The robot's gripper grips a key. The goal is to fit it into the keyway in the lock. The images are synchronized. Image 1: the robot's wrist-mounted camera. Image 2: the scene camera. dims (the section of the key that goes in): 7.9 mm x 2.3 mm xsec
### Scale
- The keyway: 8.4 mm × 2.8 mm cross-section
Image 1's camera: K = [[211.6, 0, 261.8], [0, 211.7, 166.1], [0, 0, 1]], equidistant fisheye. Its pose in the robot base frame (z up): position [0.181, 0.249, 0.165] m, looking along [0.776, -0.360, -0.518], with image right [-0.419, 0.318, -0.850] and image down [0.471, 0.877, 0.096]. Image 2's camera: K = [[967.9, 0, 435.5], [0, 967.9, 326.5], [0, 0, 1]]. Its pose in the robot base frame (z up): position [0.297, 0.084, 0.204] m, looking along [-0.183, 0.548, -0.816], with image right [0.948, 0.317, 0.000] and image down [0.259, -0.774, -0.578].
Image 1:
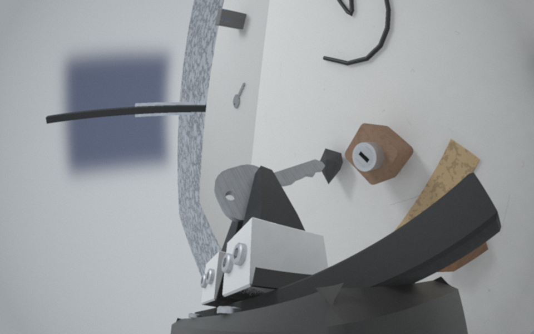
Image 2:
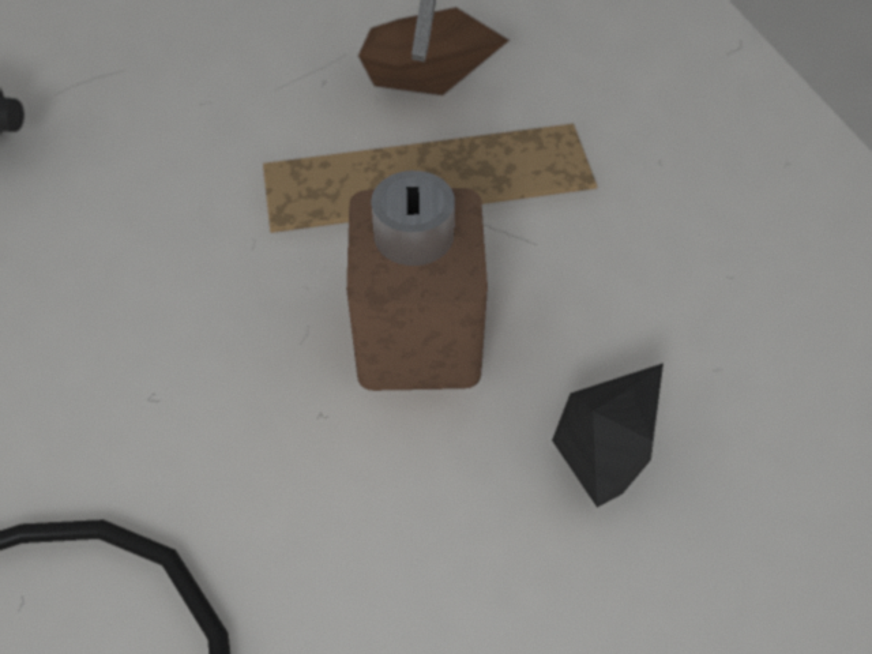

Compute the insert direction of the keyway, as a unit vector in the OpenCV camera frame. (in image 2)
[0.00, 0.58, 0.82]
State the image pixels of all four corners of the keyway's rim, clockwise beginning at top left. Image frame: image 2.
(406, 186), (419, 186), (419, 214), (406, 215)
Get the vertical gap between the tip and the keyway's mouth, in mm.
38.9 mm
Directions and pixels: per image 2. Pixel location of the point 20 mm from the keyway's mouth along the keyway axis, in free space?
(411, 133)
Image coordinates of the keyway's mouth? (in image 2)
(413, 200)
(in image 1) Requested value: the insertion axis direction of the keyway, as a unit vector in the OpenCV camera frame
[0.85, -0.10, 0.52]
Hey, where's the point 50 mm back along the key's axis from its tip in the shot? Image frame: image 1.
(230, 197)
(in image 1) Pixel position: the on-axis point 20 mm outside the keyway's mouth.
(346, 159)
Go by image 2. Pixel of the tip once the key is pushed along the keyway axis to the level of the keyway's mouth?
(421, 199)
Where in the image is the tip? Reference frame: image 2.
(419, 57)
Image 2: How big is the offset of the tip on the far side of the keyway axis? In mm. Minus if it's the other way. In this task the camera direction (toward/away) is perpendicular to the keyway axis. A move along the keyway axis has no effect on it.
0.2
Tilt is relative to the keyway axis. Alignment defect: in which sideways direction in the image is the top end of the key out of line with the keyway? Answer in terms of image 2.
Right
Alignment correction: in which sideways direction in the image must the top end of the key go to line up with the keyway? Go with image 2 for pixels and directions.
Left
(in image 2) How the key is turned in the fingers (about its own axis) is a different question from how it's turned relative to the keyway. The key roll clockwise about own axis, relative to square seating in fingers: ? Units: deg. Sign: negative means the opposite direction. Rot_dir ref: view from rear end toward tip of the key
-0.2
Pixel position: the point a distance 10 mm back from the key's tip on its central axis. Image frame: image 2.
(426, 10)
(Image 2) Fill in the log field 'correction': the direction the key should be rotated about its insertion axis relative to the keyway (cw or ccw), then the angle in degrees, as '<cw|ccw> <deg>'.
ccw 10.6
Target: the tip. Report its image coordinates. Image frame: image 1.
(322, 165)
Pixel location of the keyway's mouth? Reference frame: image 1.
(363, 156)
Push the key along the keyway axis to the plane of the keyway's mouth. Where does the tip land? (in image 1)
(362, 159)
